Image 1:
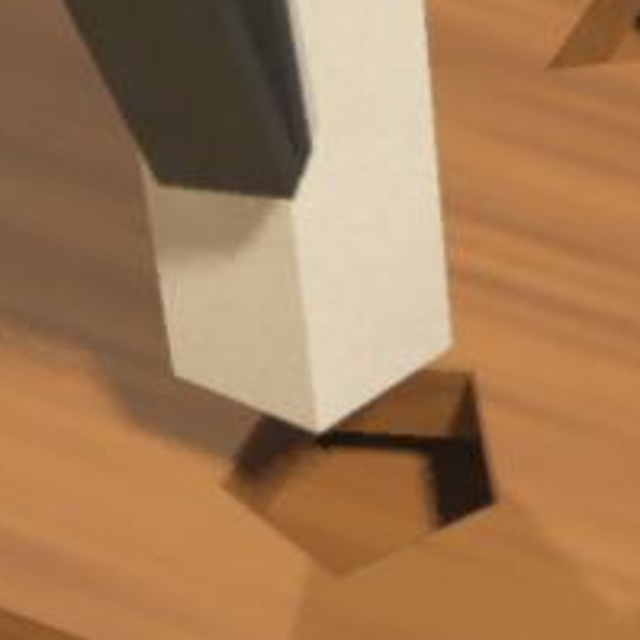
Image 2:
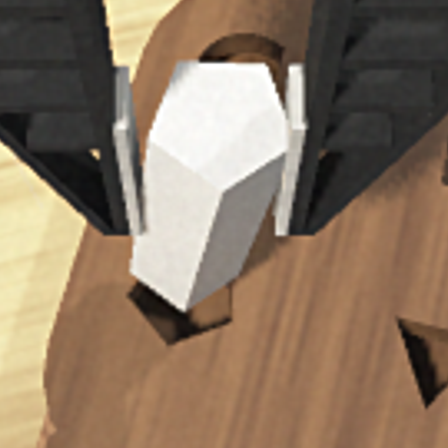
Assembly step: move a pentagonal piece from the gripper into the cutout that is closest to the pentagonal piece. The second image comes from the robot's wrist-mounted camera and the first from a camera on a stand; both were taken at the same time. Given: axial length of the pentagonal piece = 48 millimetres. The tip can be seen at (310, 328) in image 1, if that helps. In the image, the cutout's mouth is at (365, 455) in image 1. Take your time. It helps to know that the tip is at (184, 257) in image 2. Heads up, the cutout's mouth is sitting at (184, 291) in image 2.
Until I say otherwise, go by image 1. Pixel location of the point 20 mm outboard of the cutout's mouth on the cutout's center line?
(316, 225)
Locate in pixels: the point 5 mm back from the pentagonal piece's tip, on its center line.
(303, 264)
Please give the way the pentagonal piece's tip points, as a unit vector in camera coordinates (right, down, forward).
[0.02, 0.73, 0.68]
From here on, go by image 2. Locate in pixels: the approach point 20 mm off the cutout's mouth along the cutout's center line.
(182, 246)
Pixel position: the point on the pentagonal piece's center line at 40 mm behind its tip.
(213, 150)
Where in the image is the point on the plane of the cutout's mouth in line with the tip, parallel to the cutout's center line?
(185, 281)
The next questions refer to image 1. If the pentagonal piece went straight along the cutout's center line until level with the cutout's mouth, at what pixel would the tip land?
(337, 450)
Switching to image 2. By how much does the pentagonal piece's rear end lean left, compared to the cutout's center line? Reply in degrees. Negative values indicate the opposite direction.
-5
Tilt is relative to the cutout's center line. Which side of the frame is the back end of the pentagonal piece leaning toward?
Right
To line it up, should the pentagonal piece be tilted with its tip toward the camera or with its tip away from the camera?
Tilt it 2° with its tip toward the camera.
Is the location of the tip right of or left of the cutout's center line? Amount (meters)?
0.000 m
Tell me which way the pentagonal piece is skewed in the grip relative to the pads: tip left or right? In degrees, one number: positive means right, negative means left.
-6
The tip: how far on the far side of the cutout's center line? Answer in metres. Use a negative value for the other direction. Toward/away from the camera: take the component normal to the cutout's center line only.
0.002
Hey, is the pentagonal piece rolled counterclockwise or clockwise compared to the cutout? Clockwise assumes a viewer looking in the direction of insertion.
Counterclockwise
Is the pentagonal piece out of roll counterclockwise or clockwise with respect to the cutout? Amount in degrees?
Counterclockwise, 15°
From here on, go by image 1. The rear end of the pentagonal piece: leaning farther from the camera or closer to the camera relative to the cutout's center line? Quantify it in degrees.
Farther, 4°
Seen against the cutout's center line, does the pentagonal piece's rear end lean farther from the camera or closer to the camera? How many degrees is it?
Farther, 4°
